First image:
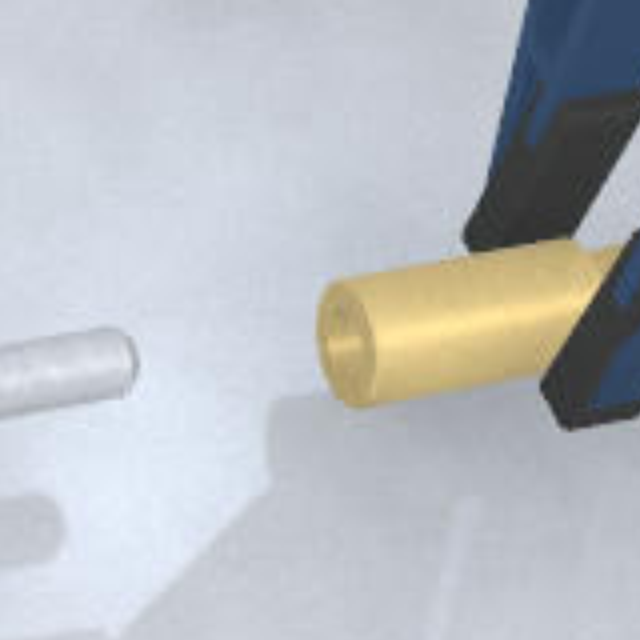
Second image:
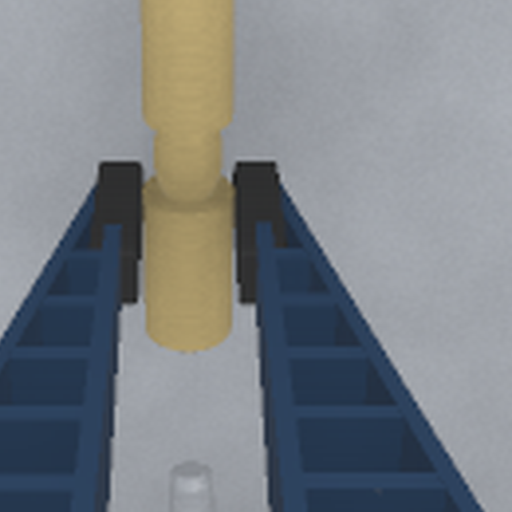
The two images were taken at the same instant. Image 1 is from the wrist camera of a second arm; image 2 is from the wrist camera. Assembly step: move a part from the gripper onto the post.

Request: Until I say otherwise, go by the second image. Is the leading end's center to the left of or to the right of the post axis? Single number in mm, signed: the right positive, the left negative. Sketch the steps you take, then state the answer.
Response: Leading end at (188, 326), post at (190, 470)
Gap along the axis ≈ 24.9 mm
Pushed straight on, it lands at (192, 452)
Its miss has a component of 1.9 px to the right
Scale that way ≈ 6.11 px/mm
Offset = 1.9 / 6.11 = 0.3 mm
=> 0.3

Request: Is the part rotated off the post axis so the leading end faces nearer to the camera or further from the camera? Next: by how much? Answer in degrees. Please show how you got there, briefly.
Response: Leading end at (188, 326)
50 mm back along its center line: (187, 35)
If it were straight, that would be at (179, 30)
The difference has a component of 5.1 px nearer to the camera
At about 2.64 px/mm, that's 5.1 / 2.64 = 1.9 mm
Its back end leans asin(1.9 / 50) = 2° that way, so its leading end points further from the camera
=> further, 2 deg

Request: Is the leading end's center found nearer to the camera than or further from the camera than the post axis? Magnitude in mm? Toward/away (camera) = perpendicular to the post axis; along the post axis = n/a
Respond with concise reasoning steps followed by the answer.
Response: The second image: leading end at (188, 326), post at (190, 470)
The first image: leading end at (345, 344), post at (129, 358)
Let g be the gap along the axis, d the offset away from the second image's camera, and s the offset to the right in the second image
s ≈ 0.3 mm
In the second image it looks 21.9 mm out along the axis: 0.77 g + 0.64 d = 21.9
In the first image it looks 21.5 mm out along the axis: 0.92 g - 0.33 d + 0.21 s = 21.5
Solving: g = 24.9 mm, d = 4.3 mm
=> further, 4.3 mm
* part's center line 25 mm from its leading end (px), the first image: (569, 303)
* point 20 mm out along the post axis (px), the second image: (187, 368)
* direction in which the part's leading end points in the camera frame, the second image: [0.01, 0.88, 0.47]
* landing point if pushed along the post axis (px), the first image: (120, 386)
